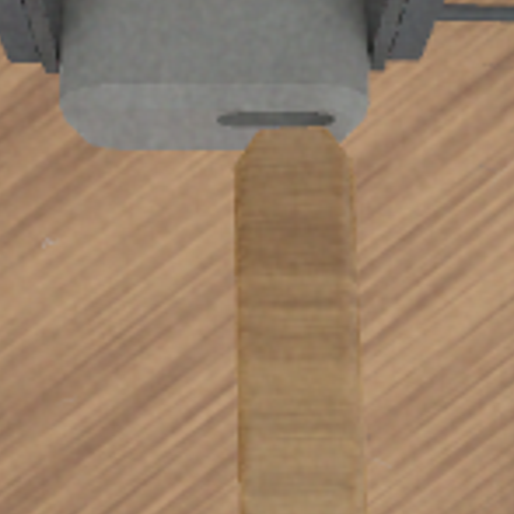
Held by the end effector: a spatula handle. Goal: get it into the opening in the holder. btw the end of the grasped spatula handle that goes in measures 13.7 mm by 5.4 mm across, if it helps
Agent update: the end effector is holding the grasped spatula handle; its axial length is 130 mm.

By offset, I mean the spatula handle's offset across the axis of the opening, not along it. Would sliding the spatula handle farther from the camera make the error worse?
No

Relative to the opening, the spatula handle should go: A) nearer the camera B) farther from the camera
B

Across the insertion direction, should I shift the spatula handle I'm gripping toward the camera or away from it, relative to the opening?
I should shift it away from the camera.

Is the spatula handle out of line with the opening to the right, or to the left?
right

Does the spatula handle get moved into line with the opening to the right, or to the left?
left

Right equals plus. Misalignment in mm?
1.9 mm
